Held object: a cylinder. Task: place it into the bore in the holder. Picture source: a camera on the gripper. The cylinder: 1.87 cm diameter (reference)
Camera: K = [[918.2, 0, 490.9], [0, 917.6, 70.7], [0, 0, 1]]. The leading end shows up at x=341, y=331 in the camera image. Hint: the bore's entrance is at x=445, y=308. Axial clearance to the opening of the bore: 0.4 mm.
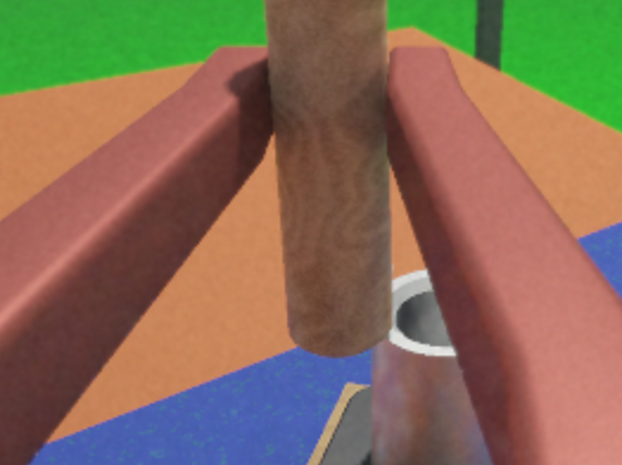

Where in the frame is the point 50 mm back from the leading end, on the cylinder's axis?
x=329, y=74
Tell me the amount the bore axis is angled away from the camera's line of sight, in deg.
55 deg
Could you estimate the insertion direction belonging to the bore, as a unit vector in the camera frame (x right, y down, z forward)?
[-0.05, 0.94, 0.34]
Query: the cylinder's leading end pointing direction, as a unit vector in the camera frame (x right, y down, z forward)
[-0.02, 0.93, 0.37]
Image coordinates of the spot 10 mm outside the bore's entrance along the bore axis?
x=447, y=263
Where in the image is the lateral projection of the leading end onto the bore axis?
x=445, y=307
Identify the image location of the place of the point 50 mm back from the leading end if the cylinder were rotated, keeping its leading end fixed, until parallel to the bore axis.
x=338, y=71
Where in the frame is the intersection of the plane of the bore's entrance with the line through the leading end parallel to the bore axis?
x=341, y=333
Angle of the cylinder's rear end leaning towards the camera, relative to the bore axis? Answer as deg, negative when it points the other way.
2
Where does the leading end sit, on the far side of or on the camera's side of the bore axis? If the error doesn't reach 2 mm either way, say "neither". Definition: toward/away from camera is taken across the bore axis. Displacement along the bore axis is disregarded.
Camera's side
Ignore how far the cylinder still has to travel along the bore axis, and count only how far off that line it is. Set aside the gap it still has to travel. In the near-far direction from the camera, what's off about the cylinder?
It's too near the camera.
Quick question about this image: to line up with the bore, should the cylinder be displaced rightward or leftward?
It should be displaced rightward.
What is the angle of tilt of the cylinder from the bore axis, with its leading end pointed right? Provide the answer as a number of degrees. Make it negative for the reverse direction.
1
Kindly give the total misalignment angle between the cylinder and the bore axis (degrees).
2 deg
